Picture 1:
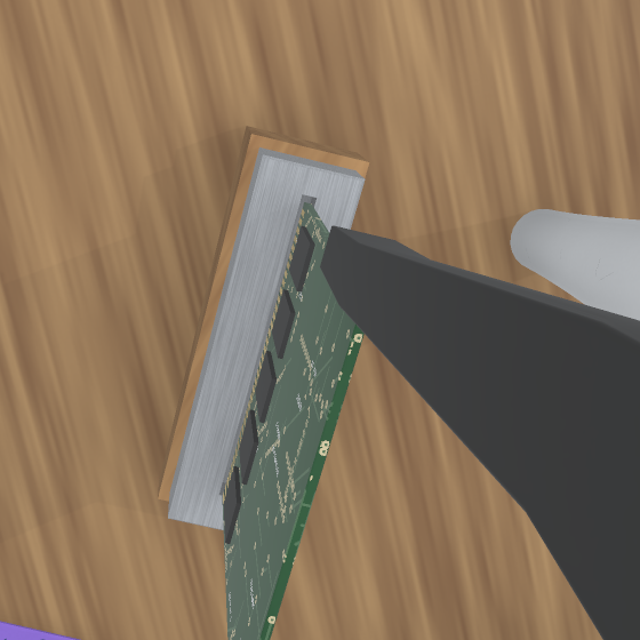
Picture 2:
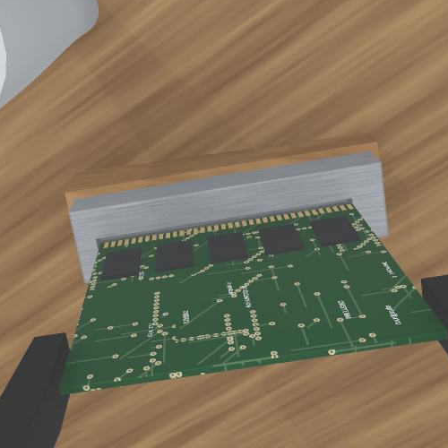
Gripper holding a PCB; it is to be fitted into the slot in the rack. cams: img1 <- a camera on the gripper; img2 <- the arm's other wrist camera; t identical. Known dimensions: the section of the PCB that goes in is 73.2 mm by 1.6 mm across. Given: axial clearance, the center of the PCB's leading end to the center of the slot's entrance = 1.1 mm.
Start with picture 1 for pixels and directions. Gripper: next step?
It's lined up and straight, so slide it straight in.
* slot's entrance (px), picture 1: [265, 353]
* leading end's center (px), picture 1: [264, 357]
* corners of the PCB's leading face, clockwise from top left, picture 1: [302, 208], [309, 210], [230, 492], [223, 491]
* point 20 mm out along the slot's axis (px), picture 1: [272, 391]
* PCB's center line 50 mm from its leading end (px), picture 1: [286, 474]
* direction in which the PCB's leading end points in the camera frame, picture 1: [0.01, -0.24, 0.97]
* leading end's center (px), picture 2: [225, 225]
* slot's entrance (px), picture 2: [223, 224]
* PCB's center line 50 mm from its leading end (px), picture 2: [242, 318]
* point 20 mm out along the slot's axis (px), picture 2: [228, 253]
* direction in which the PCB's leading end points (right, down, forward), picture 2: [0.01, -0.24, 0.97]
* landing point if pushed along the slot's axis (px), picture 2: [225, 224]
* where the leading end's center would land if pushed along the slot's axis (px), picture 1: [264, 355]
